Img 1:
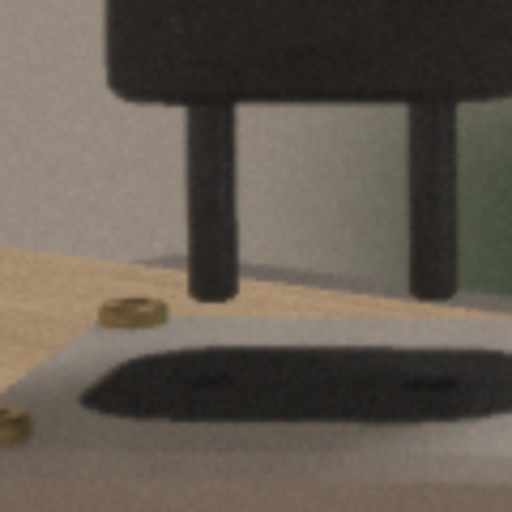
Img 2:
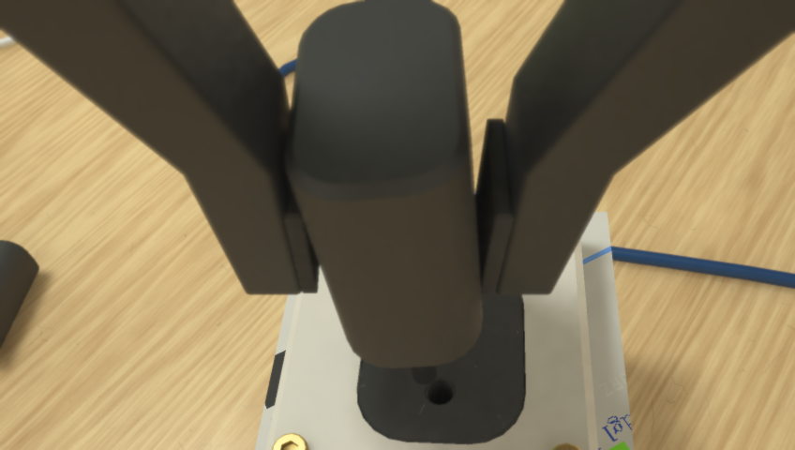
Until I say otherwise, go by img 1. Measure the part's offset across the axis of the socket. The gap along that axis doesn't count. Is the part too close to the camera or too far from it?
Too far
